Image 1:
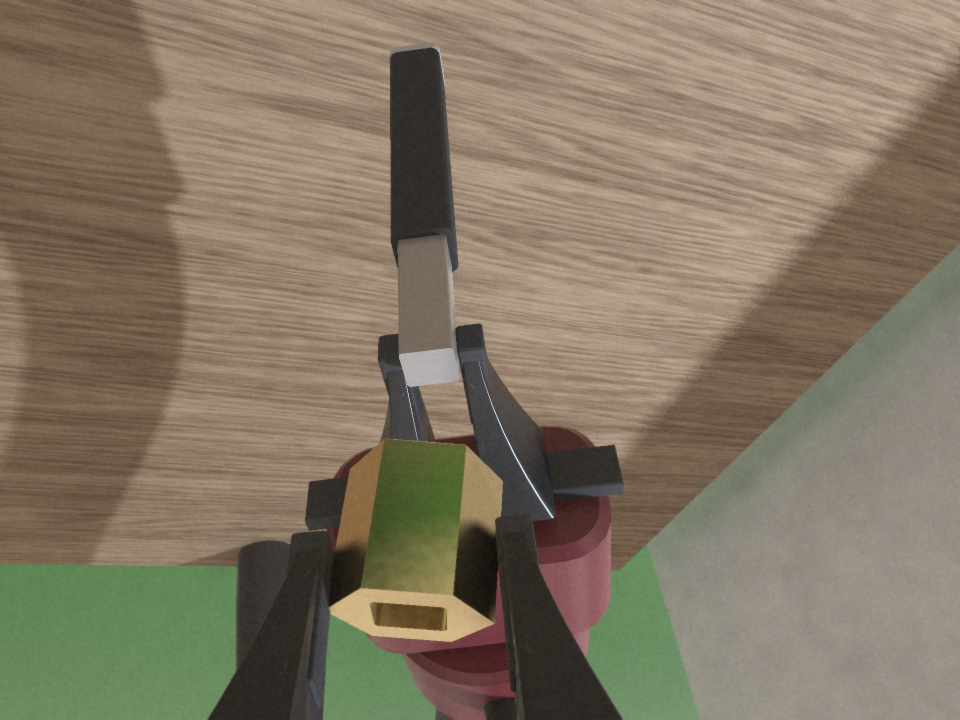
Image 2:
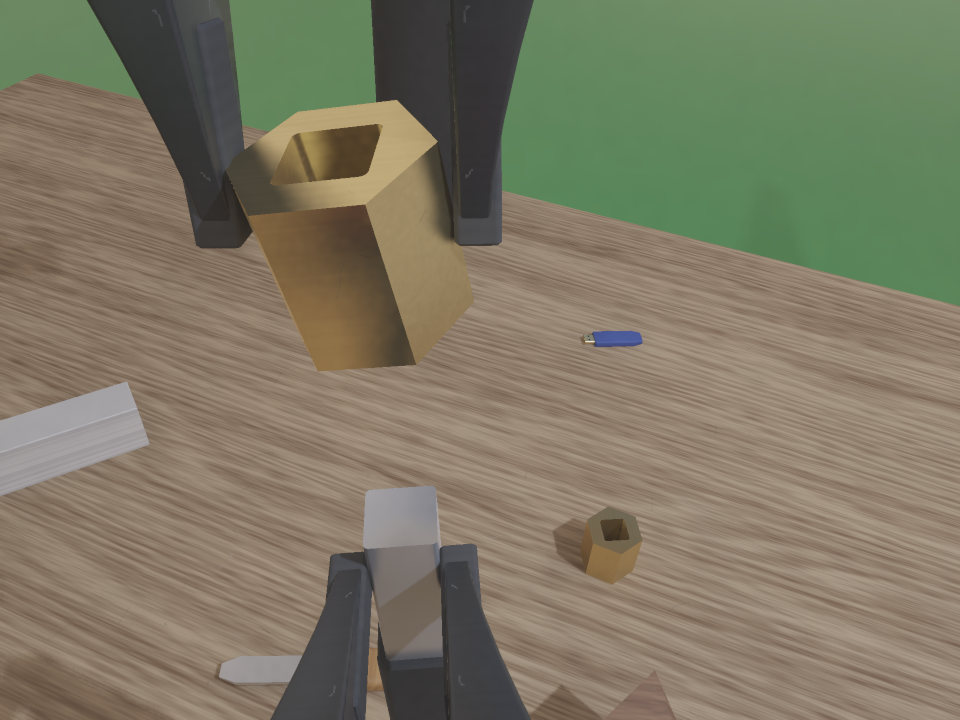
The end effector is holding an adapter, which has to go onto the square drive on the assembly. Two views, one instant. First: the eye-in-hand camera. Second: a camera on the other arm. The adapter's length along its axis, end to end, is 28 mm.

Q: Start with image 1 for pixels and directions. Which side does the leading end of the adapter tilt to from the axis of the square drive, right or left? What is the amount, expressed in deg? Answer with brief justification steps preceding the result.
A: Leading end at (426, 473)
20 mm back along its center line: (414, 573)
If it were straight, that would be at (430, 570)
The difference has a component of 15.5 px left
At about 5.62 px/mm, that's 15.5 / 5.62 = 2.8 mm
Its back end leans asin(2.8 / 20) = 8° that way, so its leading end points right
Final answer: Right, 8°
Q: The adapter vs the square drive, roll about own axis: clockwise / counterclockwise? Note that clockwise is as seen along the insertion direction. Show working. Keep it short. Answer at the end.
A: Across its leading end, its midline runs from (354, 468) to (498, 479)
Matched to the square drive, that would run from (356, 473) to (498, 474)
So it's rolled about 8° clockwise
Final answer: Clockwise
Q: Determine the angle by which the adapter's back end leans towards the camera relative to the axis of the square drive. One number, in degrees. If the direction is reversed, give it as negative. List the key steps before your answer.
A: Leading end at (426, 473)
20 mm back along its center line: (414, 573)
If it were straight, that would be at (430, 570)
The difference has a component of 3.0 px away from the camera
At about 2.38 px/mm, that's 3.0 / 2.38 = 1.3 mm
Its back end leans asin(1.3 / 20) = 4° that way, so its leading end points towards the camera
Final answer: -4
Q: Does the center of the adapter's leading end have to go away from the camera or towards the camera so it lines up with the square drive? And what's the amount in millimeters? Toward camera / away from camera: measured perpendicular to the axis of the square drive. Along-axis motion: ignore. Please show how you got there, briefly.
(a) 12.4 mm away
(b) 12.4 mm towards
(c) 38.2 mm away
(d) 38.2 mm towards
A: Image 1: leading end at (426, 473), square drive at (429, 367)
Image 2: leading end at (381, 310), square drive at (400, 516)
Let g be the gap along the axis, d the offset away from image 1's camera, and s the offset to the right in image 1
s ≈ -1.5 mm
In image 1 it looks 20.5 mm out along the axis: 0.78 g + 0.62 d = 20.5
In image 2 it looks 31.8 mm out along the axis: 0.61 g - 0.76 d - 0.2 s = 31.8
Solving: g = 36.2 mm, d = -12.4 mm
Final answer: a
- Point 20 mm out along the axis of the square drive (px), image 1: (432, 439)
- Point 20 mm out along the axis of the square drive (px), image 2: (389, 438)
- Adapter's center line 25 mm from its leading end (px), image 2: (334, 172)
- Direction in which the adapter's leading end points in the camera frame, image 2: [0.16, 0.70, 0.70]
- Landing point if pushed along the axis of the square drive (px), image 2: (401, 462)
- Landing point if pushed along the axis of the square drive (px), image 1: (421, 333)
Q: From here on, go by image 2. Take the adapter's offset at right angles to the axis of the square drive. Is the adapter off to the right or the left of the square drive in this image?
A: The right
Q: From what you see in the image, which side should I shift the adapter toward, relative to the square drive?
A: The left
